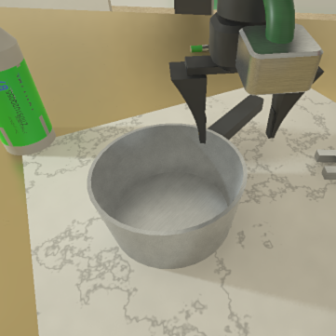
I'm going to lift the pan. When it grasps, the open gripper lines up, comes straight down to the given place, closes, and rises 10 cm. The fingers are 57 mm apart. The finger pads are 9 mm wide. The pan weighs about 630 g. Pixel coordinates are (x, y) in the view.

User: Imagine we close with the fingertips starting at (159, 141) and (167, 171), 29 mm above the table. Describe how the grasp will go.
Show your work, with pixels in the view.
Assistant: Way in: clear.
The fingers overlap it by 40 mm from their tips.
Width at the pads: 7 mm
Once gripped, the pads press on it about 10° from head-on.
Weight: about 630 g
Center of mass: (174, 194), 65 mm horizontally from the middle of where it's gripped
The pads can hold that.
Answer: It's held firmly, and lifts cleanly.
